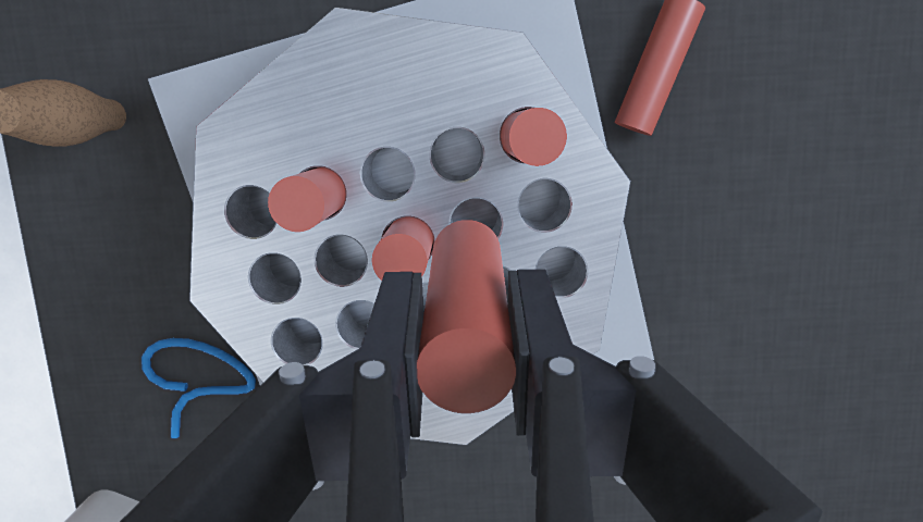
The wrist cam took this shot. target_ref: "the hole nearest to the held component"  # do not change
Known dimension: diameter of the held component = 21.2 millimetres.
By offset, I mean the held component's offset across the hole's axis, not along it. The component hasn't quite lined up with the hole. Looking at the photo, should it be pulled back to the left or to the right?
It should be pulled back to the right.

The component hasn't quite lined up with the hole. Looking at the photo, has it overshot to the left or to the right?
It has overshot to the left.

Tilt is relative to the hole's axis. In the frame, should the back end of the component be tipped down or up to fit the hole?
up

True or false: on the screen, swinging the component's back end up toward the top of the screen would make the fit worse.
False

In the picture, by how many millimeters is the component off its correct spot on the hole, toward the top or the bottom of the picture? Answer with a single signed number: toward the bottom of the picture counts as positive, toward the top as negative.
-3.7 mm

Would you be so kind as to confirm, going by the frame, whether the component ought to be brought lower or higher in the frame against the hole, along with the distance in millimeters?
Lower, 3.7 mm

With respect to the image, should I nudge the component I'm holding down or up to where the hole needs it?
down
